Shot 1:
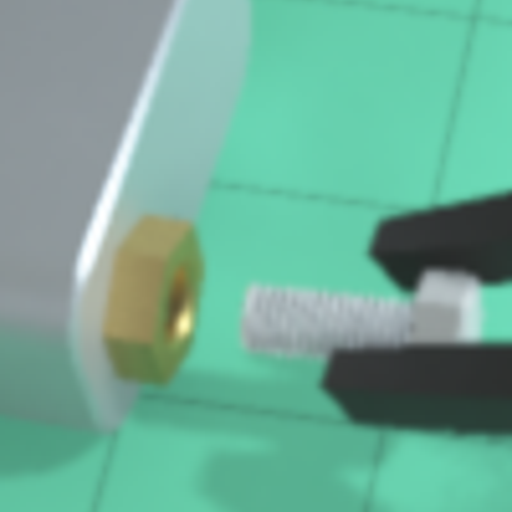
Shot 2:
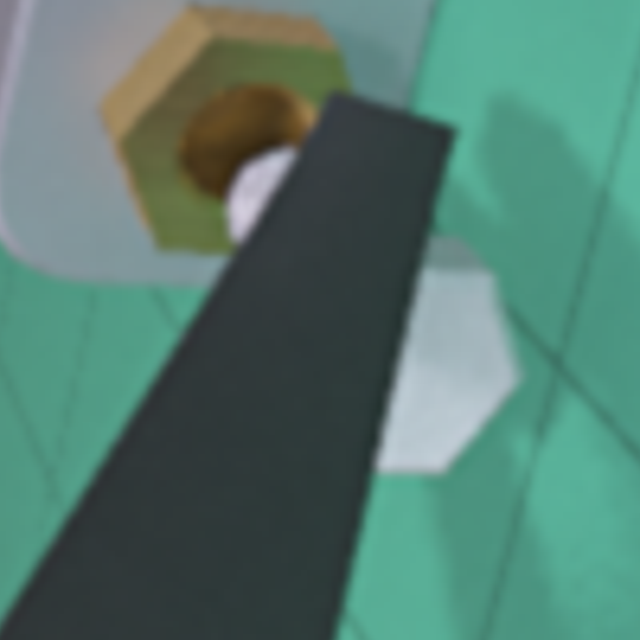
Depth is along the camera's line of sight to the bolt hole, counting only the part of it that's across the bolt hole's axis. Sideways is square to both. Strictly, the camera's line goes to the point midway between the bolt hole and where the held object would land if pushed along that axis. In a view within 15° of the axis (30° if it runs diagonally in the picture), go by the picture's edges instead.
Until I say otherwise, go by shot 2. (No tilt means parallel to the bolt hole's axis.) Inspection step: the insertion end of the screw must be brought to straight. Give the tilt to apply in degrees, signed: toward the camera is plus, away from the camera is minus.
3.9°
